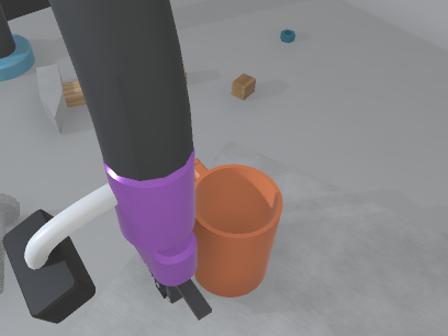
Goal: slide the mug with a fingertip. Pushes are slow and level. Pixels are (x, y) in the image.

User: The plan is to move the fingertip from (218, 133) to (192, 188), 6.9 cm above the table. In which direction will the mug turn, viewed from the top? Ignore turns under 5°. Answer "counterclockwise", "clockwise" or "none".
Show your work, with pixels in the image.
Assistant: In the image, it goes mostly down.
The center of mass is at (226, 232). Projected to the push's height, it's at (228, 213).
The push's line passes left of the center of mass.
Pushing down, left of the center of mass, turns it counterclockwise.
Answer: counterclockwise
